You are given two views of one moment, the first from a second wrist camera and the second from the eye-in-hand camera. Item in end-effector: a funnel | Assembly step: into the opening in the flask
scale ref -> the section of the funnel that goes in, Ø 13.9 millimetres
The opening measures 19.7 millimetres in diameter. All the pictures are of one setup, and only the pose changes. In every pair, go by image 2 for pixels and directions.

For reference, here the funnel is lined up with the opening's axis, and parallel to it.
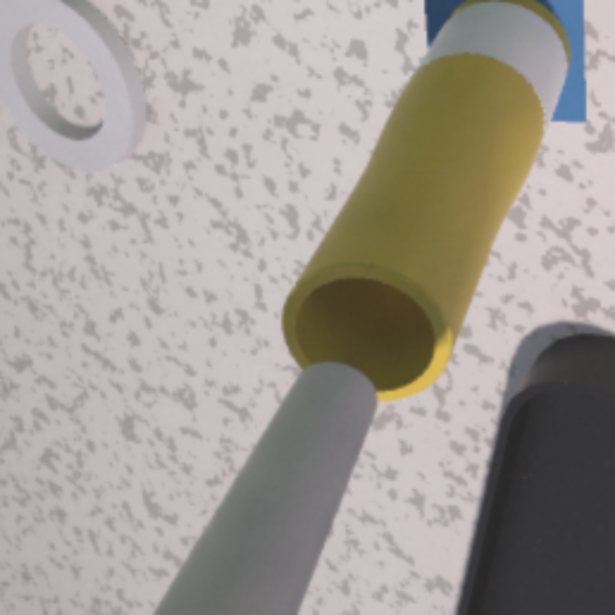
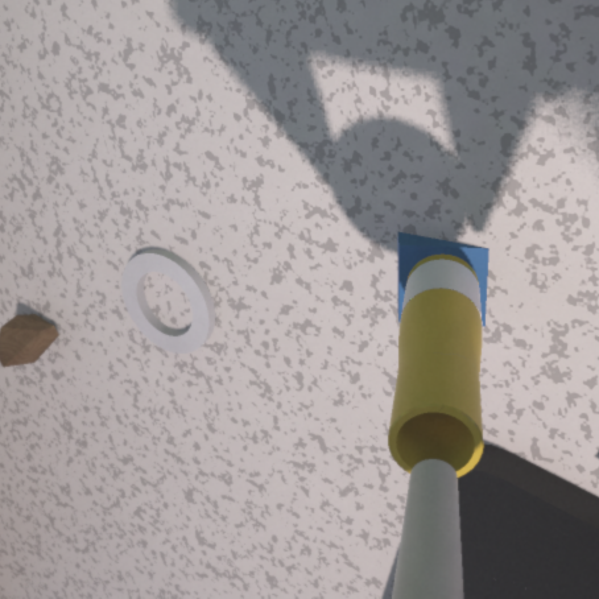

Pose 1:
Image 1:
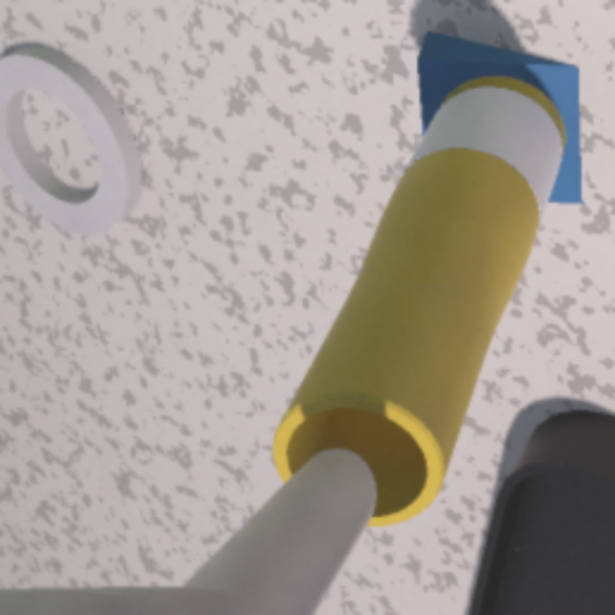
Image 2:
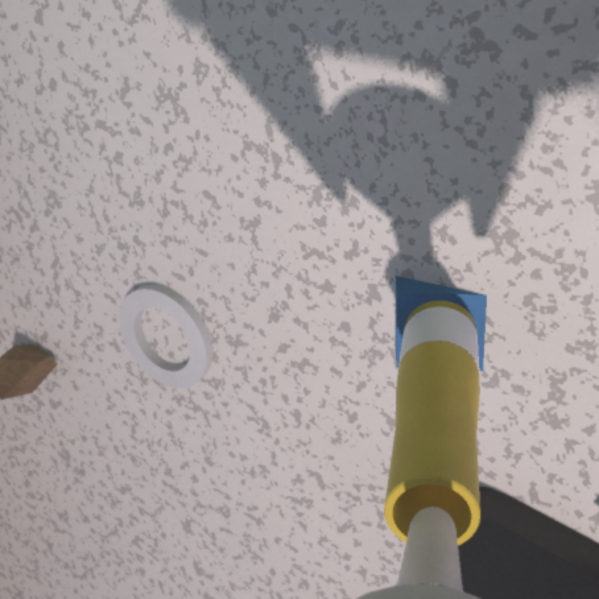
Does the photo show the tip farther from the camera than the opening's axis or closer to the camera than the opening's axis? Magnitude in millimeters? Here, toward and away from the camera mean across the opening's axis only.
3.8 mm closer

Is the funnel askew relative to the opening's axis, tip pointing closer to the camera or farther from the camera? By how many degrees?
27 deg farther
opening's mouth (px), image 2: [431, 515]

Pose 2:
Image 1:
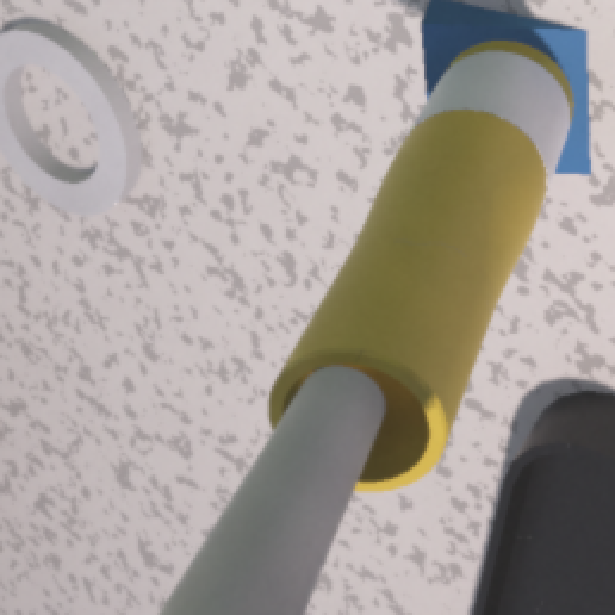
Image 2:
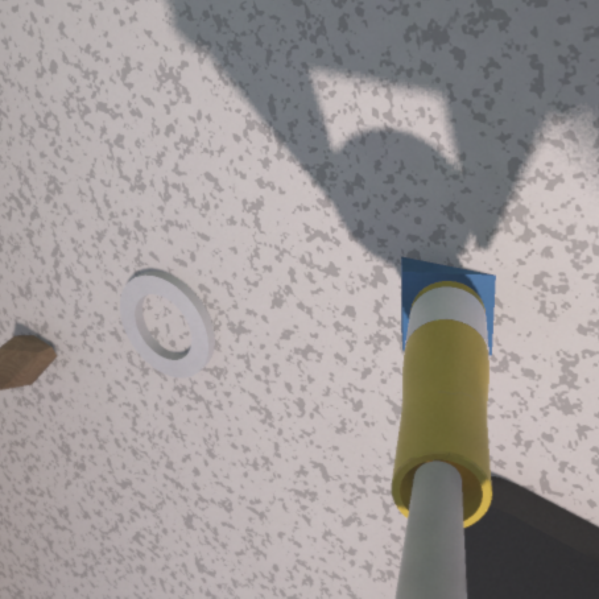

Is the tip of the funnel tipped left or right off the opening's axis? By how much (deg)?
0 deg

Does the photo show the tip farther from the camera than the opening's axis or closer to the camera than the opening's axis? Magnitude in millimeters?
4.8 mm closer

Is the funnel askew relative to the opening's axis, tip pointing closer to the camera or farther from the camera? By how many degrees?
1 deg farther
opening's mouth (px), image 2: [441, 493]

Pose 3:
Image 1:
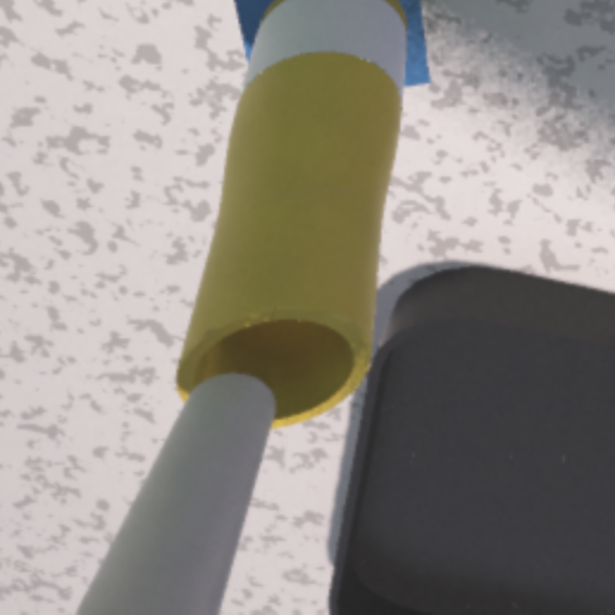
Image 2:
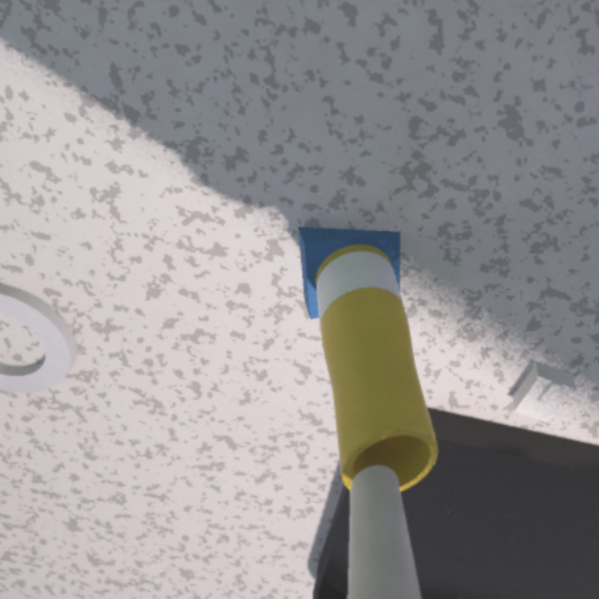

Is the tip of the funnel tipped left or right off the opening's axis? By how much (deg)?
3 deg right

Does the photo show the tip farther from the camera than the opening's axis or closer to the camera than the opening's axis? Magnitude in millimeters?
0.7 mm closer

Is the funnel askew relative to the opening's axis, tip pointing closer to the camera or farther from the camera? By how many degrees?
14 deg farther
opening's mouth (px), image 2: [391, 464]

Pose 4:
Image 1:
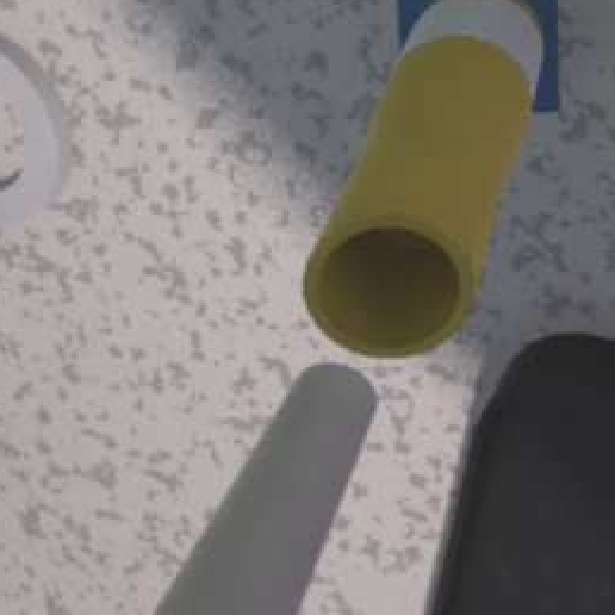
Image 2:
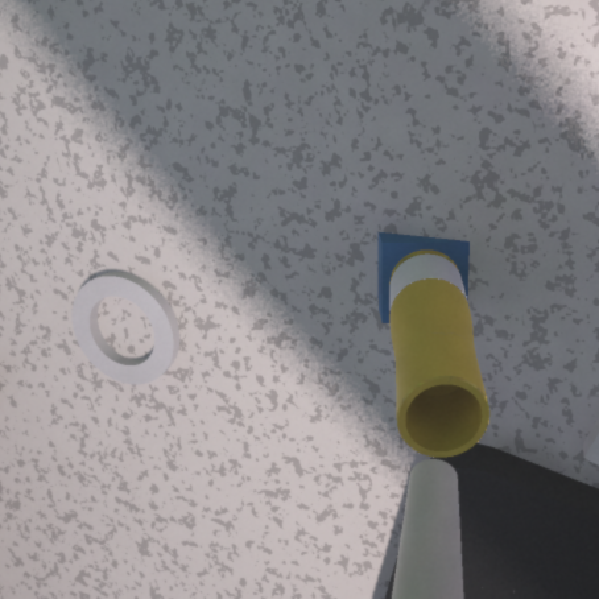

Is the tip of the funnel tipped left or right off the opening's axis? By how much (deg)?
8 deg right

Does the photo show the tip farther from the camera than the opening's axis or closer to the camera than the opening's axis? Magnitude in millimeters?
4.4 mm farther

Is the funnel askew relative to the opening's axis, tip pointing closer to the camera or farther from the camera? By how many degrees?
3 deg closer
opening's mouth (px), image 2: [443, 418]
